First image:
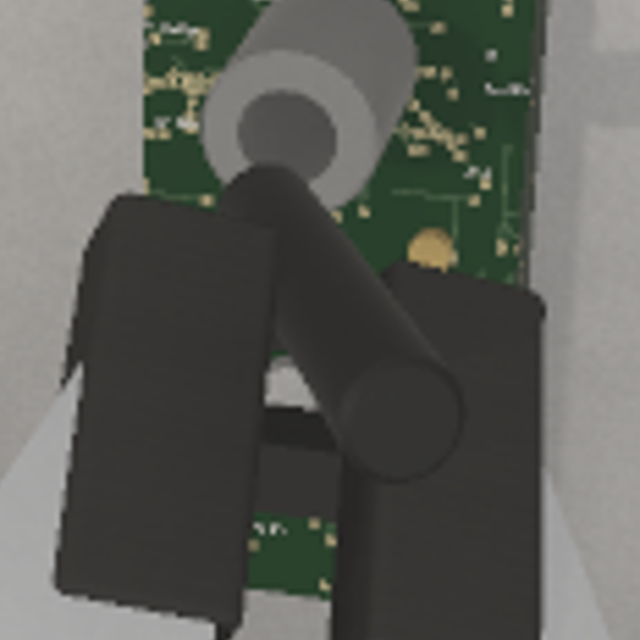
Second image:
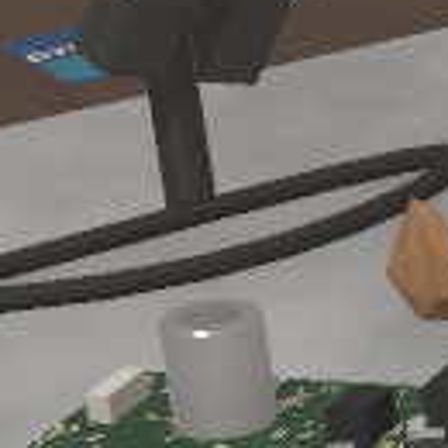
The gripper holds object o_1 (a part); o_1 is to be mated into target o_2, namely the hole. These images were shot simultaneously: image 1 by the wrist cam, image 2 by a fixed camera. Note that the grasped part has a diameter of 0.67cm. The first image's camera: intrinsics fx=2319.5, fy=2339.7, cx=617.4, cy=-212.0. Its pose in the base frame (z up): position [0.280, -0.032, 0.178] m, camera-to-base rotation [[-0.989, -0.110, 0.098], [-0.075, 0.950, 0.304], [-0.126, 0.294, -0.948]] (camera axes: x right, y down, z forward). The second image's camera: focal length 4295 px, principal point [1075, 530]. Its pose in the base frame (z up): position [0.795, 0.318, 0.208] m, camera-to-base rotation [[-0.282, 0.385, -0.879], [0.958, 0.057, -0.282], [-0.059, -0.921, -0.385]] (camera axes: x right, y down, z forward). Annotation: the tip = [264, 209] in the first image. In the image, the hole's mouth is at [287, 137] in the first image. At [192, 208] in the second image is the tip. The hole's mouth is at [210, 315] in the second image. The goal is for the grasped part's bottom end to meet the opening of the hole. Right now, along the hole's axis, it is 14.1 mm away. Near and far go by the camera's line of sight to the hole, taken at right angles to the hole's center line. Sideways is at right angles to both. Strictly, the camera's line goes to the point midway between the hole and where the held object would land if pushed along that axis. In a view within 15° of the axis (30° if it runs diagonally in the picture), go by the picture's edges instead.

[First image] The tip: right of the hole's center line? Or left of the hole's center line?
Right
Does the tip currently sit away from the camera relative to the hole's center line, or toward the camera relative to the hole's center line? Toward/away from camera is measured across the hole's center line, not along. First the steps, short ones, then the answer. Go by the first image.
The first image: tip at [264, 209], hole at [287, 137]
The second image: tip at [192, 208], hole at [210, 315]
Let g be the gap along the axis, d the offset away from the first image's camera, and s the offset to the right in the first image
s ≈ 1.2 mm
In the first image it looks 5.0 mm out along the axis: 0.5 g + 0.87 d - 0.01 s = 5.0
In the second image it looks 14.2 mm out along the axis: 0.95 g - 0.26 d + 0.18 s = 14.2
Solving: g = 14.1 mm, d = -2.3 mm
Answer: Toward
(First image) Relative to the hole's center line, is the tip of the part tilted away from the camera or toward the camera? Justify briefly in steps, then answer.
Tip at [264, 209]
30 mm back along its center line: [348, 337]
If it were straight, that would be at [122, 455]
The difference has a component of 177.7 px toward the camera
At about 15.0 px/mm, that's 177.7 / 15.0 = 11.8 mm
Its tail end leans asin(11.8 / 30) = 23° that way, so its tip points away from the camera
Answer: Away
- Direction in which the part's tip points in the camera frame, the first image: [-0.30, -0.07, 0.95]
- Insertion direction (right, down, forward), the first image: [0.13, -0.29, 0.95]
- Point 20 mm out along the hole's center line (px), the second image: [189, 170]
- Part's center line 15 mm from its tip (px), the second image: [174, 96]
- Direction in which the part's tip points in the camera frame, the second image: [0.17, 0.98, -0.08]
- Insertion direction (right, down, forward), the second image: [0.06, 0.92, 0.38]
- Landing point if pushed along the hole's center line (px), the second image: [207, 309]
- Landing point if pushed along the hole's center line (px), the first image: [315, 121]
